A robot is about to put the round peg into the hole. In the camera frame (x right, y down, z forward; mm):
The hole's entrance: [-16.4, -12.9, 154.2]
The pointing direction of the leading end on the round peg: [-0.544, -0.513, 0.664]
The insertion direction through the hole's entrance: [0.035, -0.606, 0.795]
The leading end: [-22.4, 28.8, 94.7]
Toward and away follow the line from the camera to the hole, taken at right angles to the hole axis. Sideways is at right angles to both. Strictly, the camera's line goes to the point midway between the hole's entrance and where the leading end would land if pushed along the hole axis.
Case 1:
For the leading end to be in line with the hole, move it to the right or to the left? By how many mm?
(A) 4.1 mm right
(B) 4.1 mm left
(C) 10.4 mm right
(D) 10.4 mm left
A

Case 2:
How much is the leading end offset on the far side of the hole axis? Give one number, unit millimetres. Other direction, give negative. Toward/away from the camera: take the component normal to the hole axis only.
-1.9

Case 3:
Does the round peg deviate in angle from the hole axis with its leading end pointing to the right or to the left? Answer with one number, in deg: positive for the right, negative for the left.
-33.6
